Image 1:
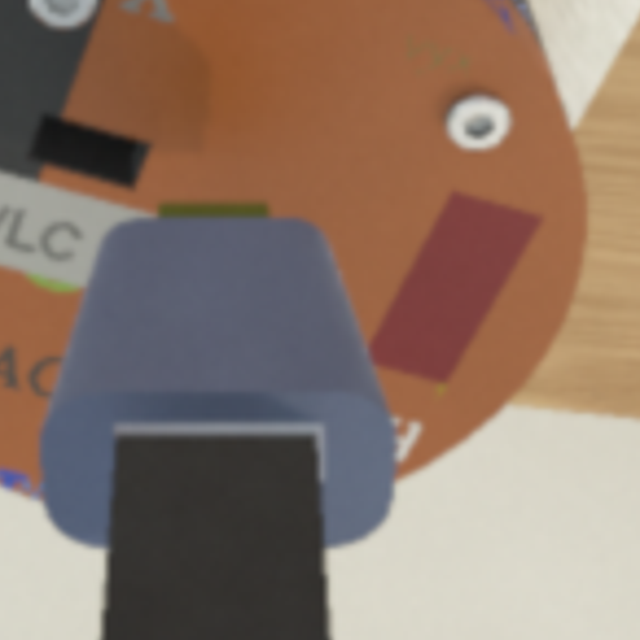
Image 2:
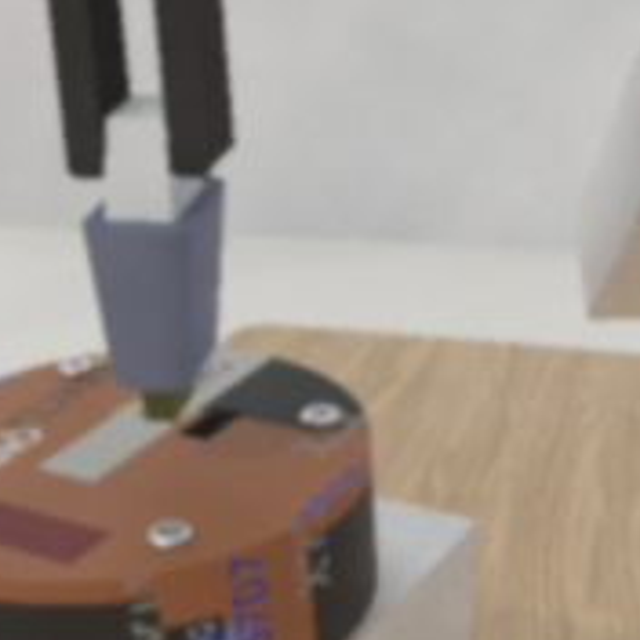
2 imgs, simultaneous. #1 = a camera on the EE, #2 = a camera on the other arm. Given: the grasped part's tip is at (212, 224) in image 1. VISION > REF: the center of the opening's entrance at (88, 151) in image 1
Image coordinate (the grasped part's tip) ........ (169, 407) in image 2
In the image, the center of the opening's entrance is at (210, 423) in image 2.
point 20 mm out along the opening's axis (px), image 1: (72, 280)
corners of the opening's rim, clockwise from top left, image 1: (44, 114), (149, 144), (131, 187), (28, 158)
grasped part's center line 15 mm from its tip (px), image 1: (215, 322)
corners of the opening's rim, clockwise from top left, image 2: (178, 433), (215, 407), (243, 413), (206, 439)
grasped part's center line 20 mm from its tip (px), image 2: (161, 288)
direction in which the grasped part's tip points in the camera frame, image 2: [0.02, 0.87, 0.49]
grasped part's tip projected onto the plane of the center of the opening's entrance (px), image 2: (176, 457)
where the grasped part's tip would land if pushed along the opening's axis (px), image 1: (213, 170)

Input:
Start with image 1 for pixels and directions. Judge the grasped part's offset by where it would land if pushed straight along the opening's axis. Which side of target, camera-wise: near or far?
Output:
Far.

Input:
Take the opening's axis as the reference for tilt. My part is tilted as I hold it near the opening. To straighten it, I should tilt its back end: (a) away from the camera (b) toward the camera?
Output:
a

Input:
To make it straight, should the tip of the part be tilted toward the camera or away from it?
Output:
The tip should be tilted 3° toward the camera.

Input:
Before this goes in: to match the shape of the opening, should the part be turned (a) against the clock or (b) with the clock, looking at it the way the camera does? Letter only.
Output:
b
